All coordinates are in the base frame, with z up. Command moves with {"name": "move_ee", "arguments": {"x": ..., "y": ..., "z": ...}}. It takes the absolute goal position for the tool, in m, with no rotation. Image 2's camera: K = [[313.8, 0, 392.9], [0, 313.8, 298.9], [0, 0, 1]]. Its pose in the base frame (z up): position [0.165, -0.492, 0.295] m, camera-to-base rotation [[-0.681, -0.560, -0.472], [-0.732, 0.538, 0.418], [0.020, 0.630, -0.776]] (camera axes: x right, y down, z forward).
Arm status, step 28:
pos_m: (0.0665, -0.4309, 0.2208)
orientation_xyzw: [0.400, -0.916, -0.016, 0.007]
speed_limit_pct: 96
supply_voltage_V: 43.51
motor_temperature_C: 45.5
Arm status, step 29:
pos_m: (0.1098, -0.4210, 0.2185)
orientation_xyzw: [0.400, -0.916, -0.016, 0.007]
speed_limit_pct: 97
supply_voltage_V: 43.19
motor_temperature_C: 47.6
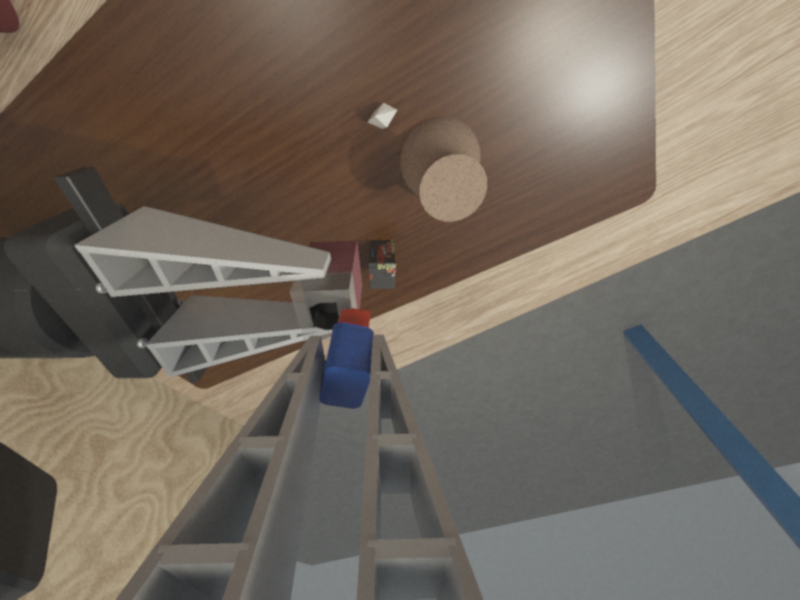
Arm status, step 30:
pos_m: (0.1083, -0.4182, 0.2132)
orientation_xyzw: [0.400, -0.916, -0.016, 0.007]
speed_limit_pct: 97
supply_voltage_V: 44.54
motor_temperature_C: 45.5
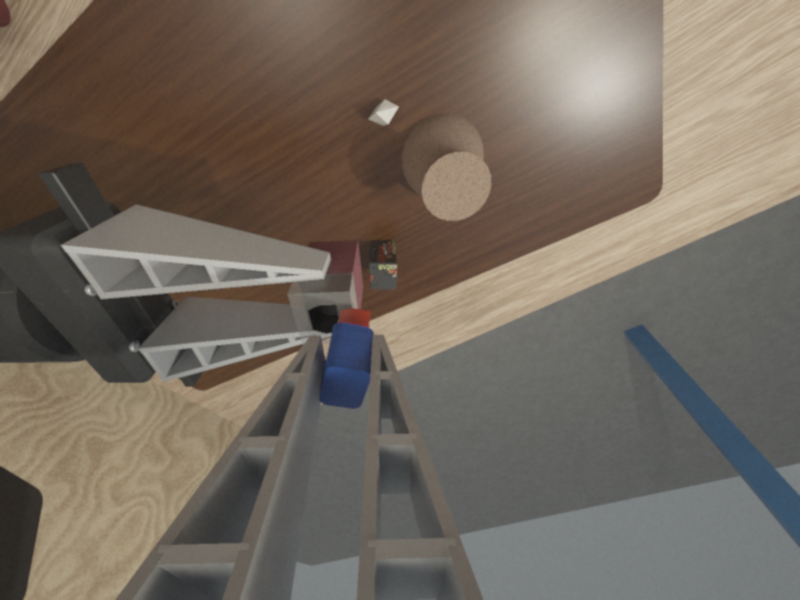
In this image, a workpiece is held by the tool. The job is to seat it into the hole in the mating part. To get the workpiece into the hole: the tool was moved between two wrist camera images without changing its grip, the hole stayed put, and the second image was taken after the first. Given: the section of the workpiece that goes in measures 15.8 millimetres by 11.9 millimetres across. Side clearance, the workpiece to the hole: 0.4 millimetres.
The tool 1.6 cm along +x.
{"name": "move_ee", "arguments": {"x": 0.1243, "y": -0.4182, "z": 0.2132}}

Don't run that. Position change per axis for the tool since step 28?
(0.0418, 0.0127, -0.0076)
